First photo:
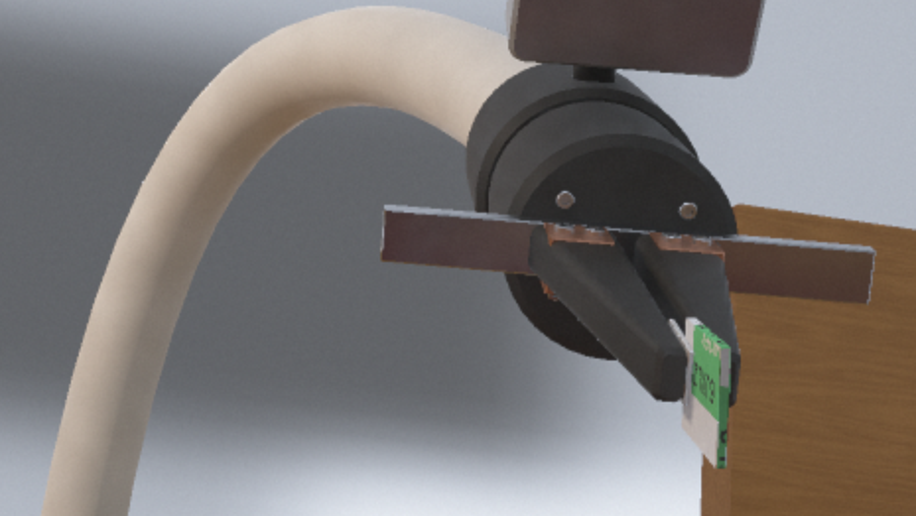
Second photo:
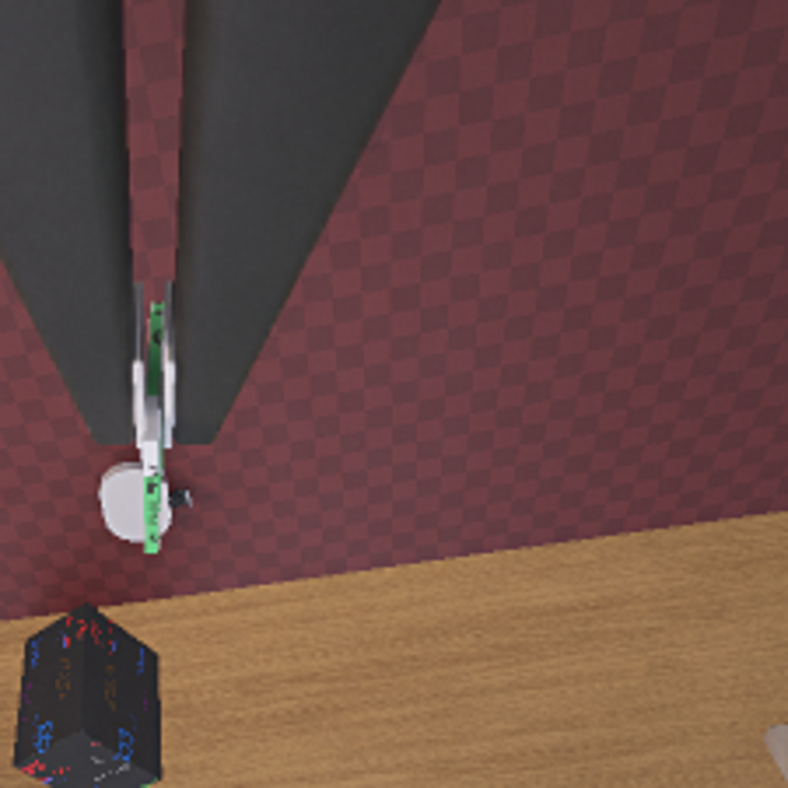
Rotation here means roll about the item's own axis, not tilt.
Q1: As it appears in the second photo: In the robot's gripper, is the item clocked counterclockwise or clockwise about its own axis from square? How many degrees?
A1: clockwise, 3°
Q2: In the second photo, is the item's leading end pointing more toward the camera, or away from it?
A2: away
